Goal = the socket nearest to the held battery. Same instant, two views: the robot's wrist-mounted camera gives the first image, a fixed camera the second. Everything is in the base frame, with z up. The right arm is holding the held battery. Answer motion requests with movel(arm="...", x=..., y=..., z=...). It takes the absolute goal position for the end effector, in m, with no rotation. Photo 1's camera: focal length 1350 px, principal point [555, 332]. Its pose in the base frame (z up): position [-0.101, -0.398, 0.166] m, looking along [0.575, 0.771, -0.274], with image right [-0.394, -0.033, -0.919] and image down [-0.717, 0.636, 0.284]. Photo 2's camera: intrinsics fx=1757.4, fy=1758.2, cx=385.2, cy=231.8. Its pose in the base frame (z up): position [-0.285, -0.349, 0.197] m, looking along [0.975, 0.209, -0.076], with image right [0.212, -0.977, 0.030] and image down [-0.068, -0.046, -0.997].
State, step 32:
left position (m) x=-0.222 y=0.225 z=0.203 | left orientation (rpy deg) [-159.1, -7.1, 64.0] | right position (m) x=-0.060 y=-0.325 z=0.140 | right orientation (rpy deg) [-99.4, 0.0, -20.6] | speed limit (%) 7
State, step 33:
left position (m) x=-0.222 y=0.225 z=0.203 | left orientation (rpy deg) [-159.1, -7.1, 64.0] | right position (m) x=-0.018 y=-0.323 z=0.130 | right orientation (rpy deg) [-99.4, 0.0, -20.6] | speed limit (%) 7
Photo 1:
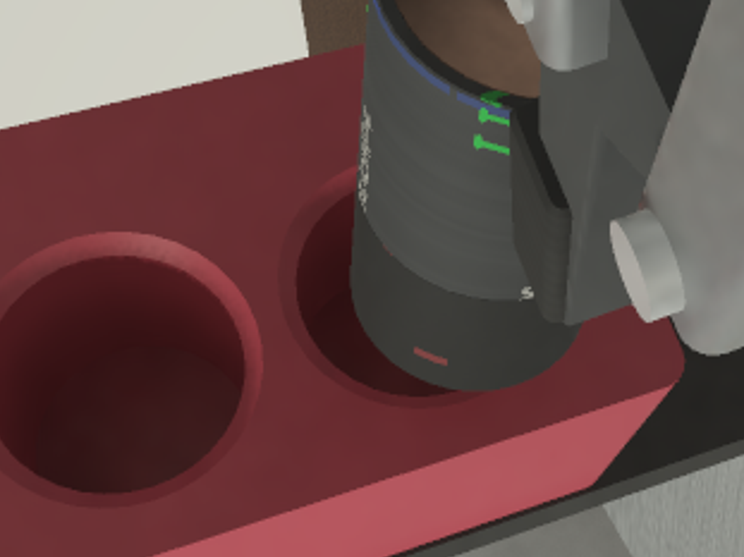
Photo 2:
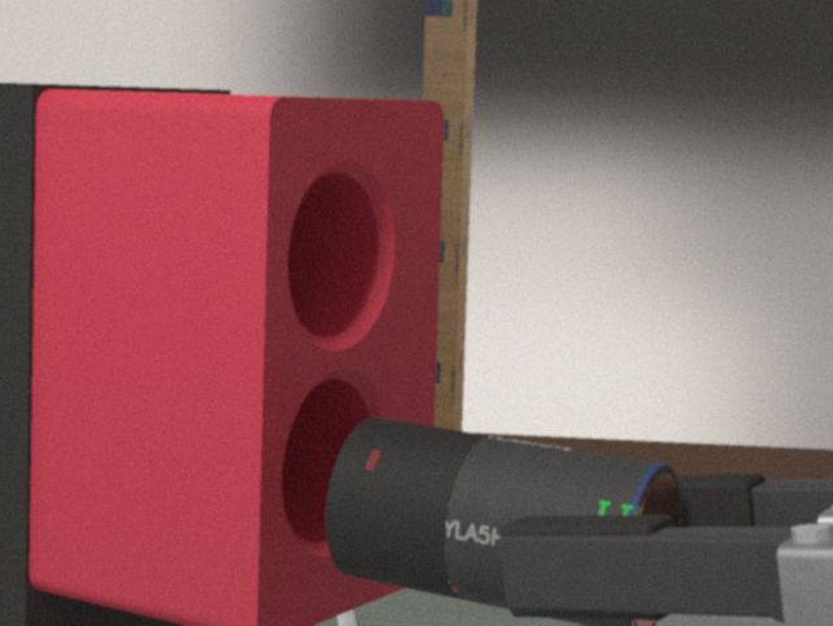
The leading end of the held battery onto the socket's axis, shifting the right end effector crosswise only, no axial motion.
movel(arm="right", x=-0.013, y=-0.325, z=0.133)
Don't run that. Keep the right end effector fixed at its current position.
movel(arm="right", x=-0.018, y=-0.323, z=0.130)
